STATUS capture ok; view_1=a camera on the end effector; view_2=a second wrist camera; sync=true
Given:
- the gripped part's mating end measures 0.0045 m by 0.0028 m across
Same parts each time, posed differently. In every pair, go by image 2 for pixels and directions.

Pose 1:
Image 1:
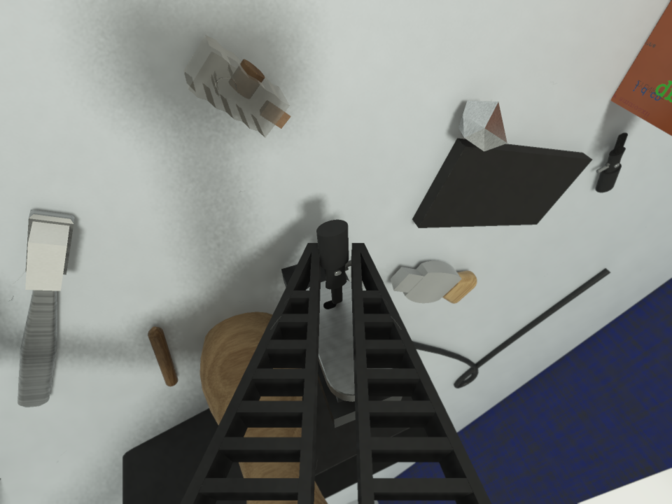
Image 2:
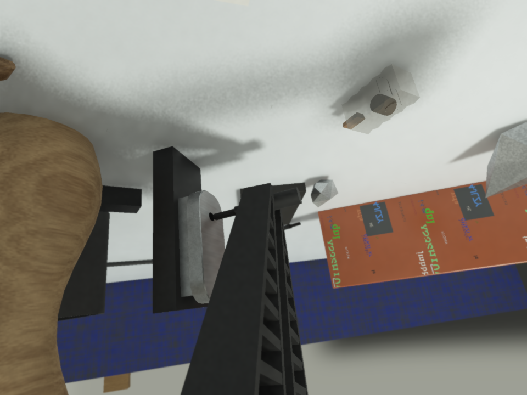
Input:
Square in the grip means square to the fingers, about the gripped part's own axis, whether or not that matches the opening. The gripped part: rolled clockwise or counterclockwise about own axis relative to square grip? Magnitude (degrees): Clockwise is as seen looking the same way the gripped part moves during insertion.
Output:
counterclockwise, 23 deg
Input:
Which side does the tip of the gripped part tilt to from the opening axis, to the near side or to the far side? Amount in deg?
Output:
0 deg
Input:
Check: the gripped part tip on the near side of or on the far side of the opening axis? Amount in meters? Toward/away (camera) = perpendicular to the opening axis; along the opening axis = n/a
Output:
far side, 0.003 m

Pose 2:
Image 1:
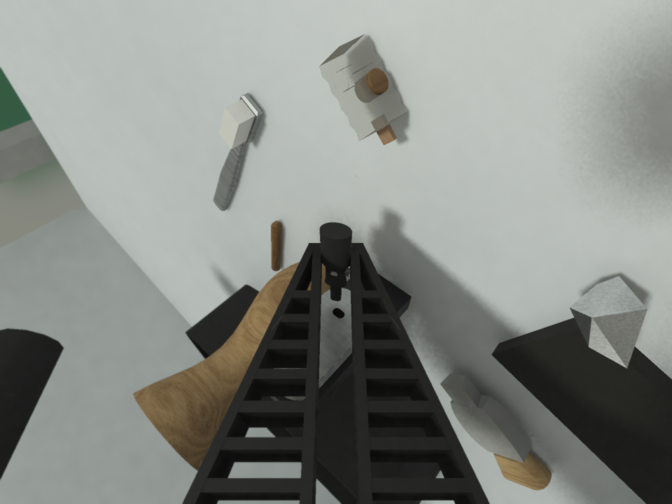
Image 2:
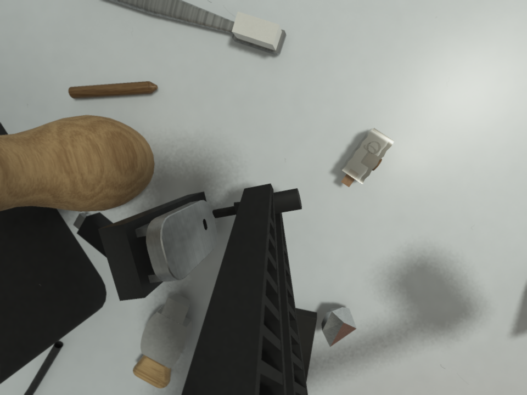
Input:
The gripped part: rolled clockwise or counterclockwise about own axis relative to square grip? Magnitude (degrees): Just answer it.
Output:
clockwise, 13 deg
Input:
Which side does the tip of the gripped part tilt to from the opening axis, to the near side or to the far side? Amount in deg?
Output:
0 deg
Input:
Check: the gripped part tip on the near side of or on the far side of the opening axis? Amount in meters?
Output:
far side, 0.002 m

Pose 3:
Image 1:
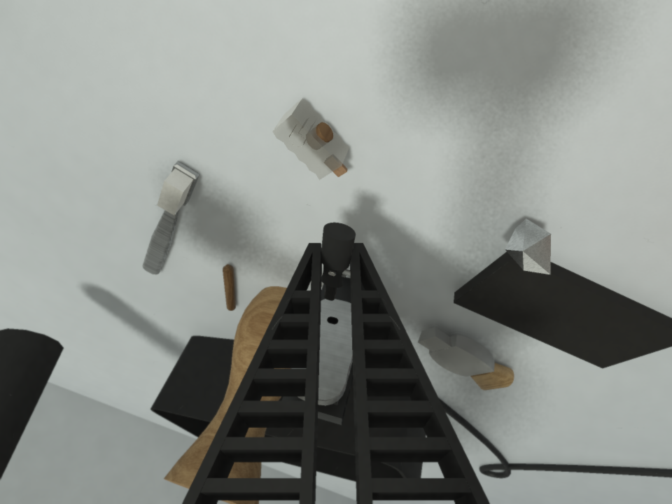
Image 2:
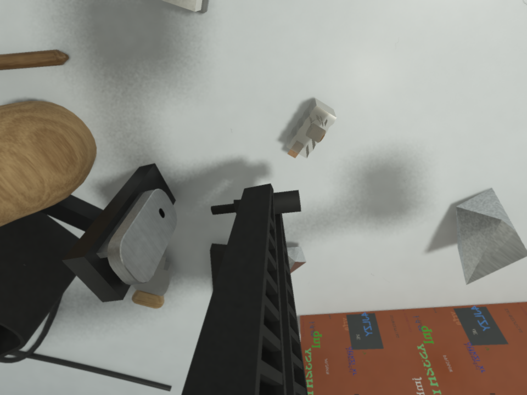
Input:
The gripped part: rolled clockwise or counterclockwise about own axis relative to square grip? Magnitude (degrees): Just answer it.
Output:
clockwise, 17 deg
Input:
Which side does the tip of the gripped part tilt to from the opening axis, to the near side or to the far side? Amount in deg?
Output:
near side, 4 deg
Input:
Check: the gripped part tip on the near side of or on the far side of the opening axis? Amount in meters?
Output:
near side, 0.004 m
